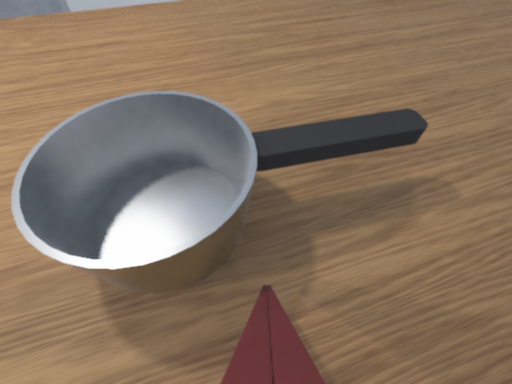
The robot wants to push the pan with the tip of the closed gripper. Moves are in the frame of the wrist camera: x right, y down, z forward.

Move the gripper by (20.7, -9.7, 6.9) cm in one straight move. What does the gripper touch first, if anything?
Nothing
